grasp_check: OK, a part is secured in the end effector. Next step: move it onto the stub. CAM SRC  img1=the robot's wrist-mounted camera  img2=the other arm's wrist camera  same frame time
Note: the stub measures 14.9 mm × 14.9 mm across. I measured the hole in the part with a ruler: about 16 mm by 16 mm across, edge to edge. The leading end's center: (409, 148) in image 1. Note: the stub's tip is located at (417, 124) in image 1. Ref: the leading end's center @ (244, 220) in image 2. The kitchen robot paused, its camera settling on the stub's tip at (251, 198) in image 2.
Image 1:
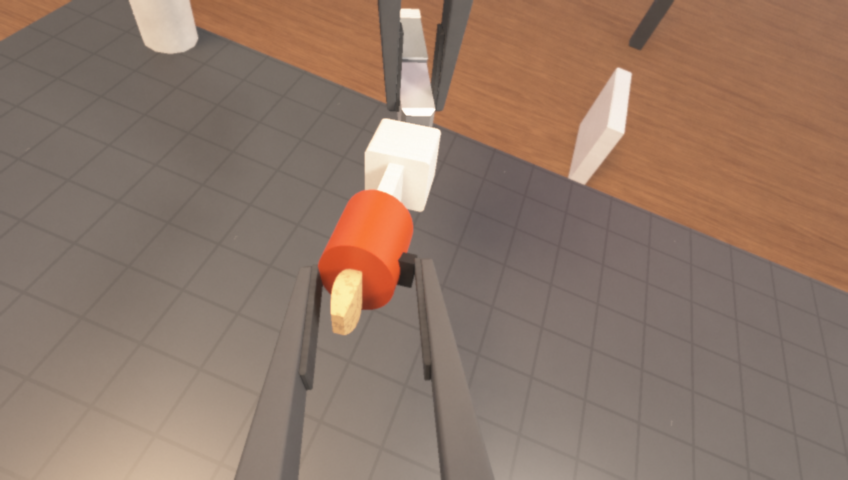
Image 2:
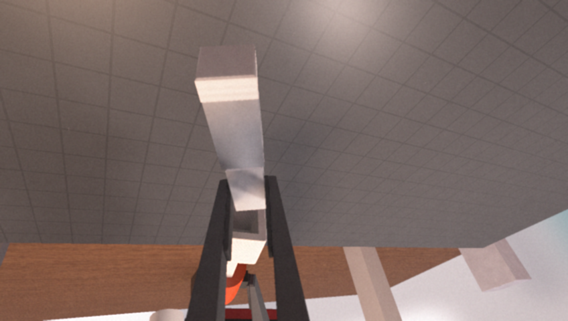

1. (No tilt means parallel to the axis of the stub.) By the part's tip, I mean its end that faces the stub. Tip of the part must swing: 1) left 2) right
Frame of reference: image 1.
1

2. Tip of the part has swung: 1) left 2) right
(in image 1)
2

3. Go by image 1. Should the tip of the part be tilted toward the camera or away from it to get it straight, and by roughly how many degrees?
Toward the camera, 14°

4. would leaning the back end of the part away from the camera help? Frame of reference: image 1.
yes

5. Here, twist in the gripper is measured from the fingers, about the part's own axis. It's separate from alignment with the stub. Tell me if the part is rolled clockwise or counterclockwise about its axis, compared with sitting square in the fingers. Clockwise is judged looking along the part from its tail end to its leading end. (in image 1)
Clockwise

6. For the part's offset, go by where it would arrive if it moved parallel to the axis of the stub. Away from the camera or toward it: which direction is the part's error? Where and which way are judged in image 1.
Toward the camera.

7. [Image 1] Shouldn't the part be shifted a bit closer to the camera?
No

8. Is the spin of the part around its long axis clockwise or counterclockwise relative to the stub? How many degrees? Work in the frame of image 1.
Counterclockwise, 1 degree
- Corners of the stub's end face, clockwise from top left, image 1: (406, 115), (430, 115), (427, 133), (404, 133)
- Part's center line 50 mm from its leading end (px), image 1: (376, 229)
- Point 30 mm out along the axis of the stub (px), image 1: (425, 174)
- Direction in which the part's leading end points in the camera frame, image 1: [0.20, -0.70, 0.69]
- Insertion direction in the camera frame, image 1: [-0.11, -0.83, 0.54]
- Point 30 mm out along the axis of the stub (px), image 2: (256, 224)
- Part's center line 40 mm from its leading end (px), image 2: (230, 258)
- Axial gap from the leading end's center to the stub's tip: 17.8 mm
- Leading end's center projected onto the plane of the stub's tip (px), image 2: (240, 204)
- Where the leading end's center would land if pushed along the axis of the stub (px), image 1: (405, 120)
